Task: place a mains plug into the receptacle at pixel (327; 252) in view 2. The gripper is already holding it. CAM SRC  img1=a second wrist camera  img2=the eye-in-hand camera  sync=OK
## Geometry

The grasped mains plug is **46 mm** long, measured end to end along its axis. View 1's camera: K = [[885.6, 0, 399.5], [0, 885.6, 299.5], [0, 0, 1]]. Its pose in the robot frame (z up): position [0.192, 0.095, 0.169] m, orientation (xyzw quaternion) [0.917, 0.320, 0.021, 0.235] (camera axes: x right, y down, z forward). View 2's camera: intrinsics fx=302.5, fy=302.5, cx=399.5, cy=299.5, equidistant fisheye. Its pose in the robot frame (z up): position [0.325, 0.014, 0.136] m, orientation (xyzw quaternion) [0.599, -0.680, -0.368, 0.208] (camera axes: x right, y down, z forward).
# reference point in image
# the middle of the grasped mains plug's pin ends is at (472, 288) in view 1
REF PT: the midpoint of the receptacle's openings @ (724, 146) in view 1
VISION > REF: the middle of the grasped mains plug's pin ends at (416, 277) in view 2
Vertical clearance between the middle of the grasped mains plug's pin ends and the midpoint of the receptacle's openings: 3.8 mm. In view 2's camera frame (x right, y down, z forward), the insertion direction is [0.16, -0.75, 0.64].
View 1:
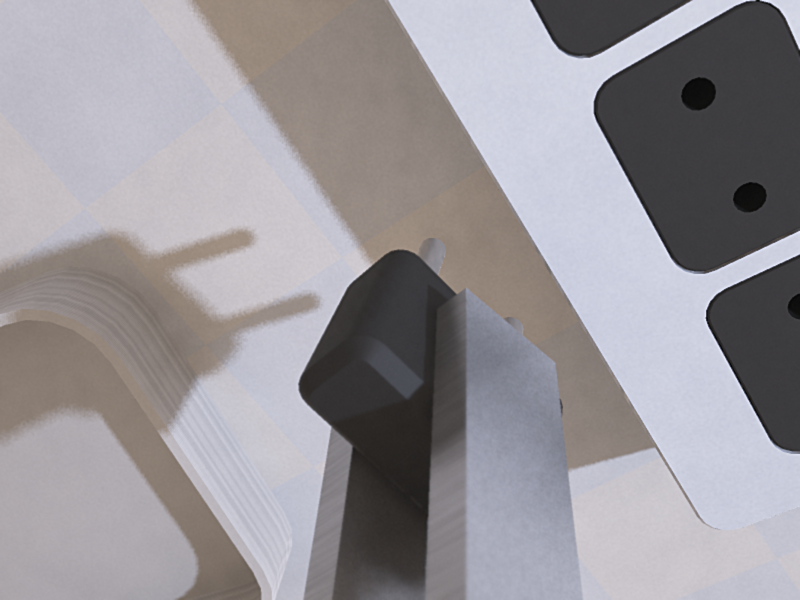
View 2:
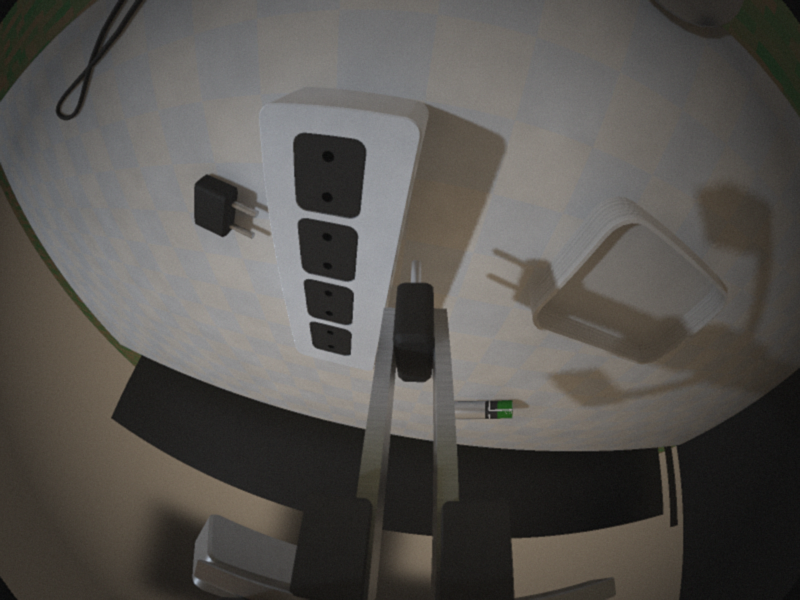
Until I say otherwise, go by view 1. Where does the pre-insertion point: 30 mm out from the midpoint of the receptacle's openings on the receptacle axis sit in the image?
(776, 217)
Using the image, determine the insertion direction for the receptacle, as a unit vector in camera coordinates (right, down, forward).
[0.11, -0.44, 0.89]
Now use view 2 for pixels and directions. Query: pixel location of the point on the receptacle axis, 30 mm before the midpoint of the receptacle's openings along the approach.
(305, 298)
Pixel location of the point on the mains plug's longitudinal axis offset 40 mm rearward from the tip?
(414, 352)
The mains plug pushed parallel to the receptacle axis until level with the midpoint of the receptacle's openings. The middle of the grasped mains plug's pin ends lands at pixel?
(417, 271)
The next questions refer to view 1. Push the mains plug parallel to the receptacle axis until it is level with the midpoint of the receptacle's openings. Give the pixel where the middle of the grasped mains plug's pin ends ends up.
(473, 278)
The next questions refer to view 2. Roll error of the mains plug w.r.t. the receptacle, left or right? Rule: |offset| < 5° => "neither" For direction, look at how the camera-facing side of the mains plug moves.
left
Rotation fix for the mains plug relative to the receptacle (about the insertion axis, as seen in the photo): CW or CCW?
CW
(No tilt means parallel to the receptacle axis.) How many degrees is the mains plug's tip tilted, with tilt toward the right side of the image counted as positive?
-6°
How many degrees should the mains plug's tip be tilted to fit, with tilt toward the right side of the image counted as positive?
6°
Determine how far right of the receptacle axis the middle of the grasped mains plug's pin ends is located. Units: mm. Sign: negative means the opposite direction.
44.4
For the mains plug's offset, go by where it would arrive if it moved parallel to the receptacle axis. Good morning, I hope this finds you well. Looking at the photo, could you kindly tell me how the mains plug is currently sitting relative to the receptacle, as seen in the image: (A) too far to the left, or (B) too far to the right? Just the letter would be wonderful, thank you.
B
